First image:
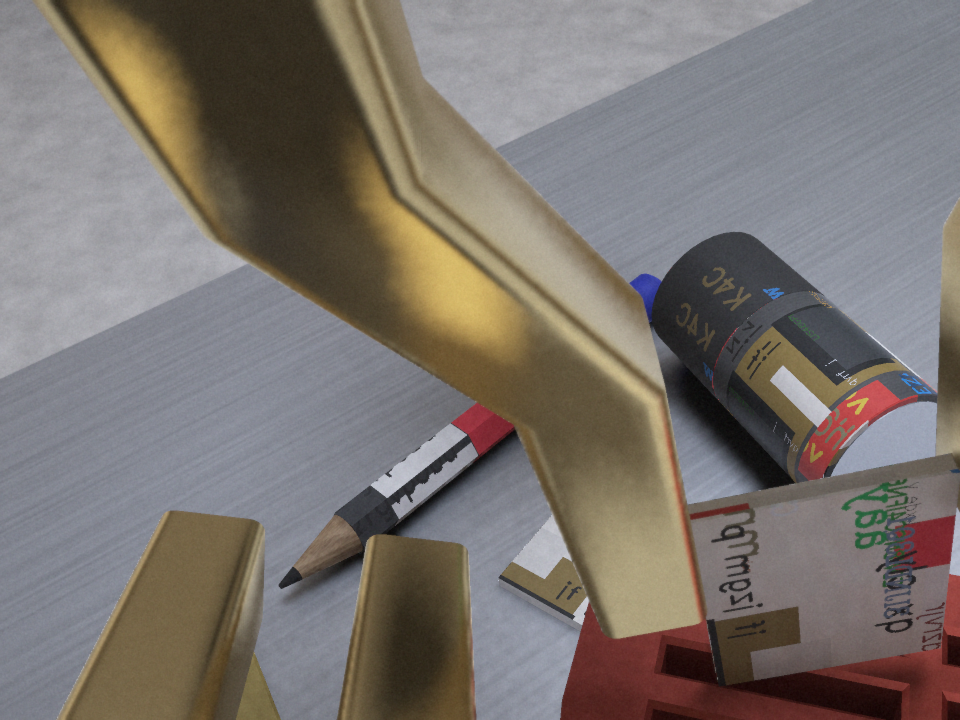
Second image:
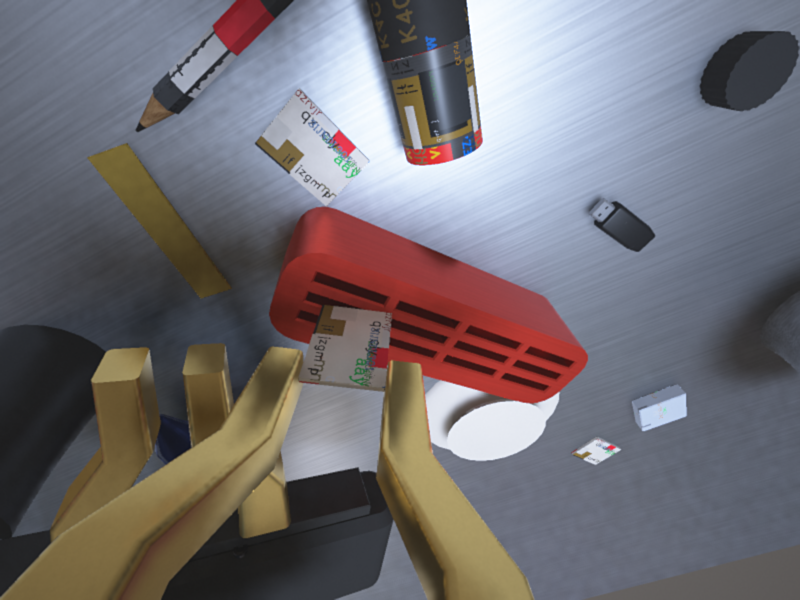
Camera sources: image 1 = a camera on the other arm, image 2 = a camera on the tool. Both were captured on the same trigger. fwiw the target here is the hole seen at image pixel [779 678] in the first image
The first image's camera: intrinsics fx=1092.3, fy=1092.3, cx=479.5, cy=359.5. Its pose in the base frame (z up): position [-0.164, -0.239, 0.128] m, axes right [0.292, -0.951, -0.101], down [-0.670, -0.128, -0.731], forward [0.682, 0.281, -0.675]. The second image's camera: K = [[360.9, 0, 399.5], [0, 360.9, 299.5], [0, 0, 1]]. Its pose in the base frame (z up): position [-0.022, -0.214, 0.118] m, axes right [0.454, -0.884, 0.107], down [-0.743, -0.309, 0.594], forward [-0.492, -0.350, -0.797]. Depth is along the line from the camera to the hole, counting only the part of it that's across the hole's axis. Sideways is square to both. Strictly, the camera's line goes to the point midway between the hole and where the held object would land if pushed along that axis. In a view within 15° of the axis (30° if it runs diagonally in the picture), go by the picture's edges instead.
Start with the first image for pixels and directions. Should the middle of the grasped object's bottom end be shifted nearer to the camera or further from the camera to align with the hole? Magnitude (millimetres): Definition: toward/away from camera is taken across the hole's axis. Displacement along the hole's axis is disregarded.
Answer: Nearer, 2.6 mm

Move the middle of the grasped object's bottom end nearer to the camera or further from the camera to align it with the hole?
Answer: Nearer

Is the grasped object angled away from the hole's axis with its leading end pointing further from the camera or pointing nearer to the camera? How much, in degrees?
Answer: Further, 6°

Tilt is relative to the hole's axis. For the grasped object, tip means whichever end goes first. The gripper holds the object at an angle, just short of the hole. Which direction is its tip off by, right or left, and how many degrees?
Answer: Right, 6 degrees

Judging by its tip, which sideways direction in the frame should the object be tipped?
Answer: Left

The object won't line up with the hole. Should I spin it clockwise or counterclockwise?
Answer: Spin it 20° clockwise.

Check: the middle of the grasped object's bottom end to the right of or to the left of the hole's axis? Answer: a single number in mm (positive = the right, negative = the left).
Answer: +4.4

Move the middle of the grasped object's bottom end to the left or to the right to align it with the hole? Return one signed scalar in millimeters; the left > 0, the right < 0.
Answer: +4.4
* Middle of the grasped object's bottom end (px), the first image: [825, 659]
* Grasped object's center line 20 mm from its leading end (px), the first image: [822, 560]
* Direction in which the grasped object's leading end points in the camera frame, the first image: [0.24, 0.67, 0.70]
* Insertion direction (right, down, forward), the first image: [0.10, 0.73, 0.67]
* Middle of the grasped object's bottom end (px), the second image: [357, 310]
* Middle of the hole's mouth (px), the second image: [342, 308]
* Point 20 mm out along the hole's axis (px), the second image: [341, 348]
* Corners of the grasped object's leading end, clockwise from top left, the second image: [322, 304], [391, 312], [391, 317], [322, 309]
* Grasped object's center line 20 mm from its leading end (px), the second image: [348, 353]
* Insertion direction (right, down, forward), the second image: [-0.11, -0.59, 0.80]
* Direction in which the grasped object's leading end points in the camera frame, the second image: [0.04, -0.62, 0.78]
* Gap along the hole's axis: 1.9 mm
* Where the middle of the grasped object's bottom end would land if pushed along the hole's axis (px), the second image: [357, 307]
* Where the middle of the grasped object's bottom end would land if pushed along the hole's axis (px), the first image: [823, 669]
